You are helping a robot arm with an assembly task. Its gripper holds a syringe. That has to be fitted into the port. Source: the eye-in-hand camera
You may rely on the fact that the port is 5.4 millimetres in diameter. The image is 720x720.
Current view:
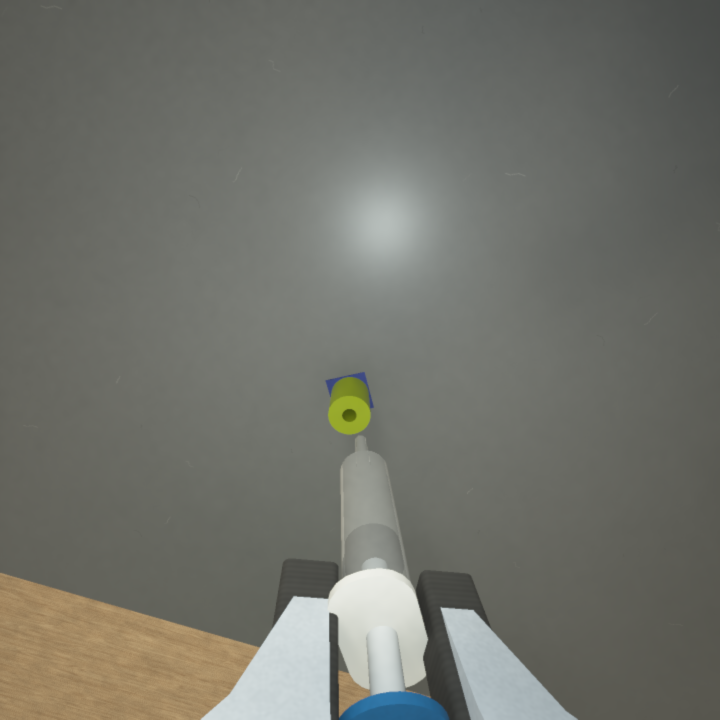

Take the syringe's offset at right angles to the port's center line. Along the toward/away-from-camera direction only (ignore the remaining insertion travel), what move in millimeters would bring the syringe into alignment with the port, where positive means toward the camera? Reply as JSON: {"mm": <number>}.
{"mm": 0.7}
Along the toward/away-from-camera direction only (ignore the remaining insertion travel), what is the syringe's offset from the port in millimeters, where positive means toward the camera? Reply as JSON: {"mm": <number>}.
{"mm": -0.7}
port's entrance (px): (349,415)
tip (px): (360,439)
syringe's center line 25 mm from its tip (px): (365,486)
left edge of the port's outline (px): (342,415)
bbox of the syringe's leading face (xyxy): [355, 435, 365, 444]
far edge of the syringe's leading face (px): (360,444)
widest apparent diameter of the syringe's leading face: 10 px
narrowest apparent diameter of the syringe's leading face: 9 px
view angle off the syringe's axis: 29.8 degrees
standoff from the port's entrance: 17.1 mm
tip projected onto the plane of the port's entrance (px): (360,417)
